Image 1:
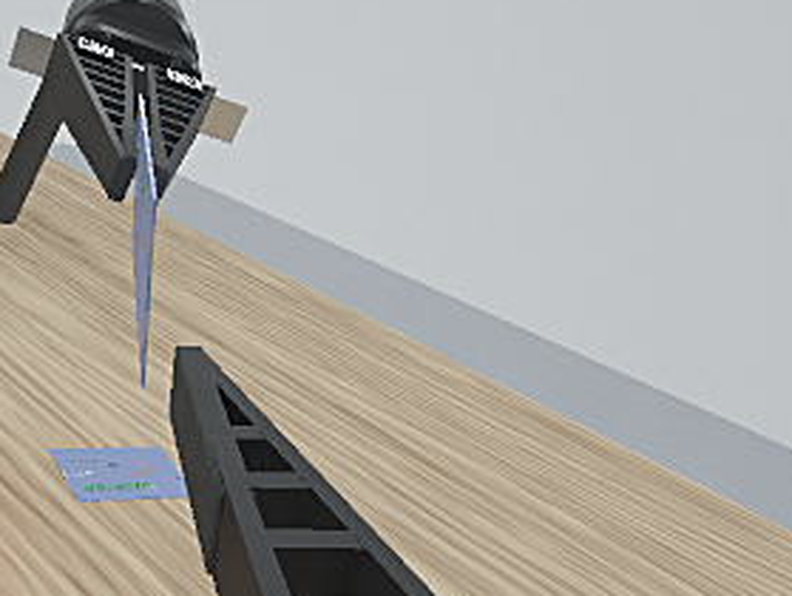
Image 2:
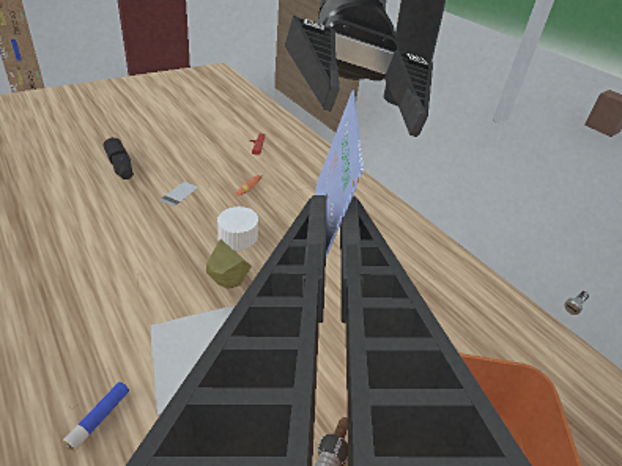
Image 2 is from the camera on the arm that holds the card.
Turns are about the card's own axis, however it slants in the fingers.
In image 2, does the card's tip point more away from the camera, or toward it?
Away

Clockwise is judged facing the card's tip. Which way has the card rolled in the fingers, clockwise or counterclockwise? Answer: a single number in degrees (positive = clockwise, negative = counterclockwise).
-18.8
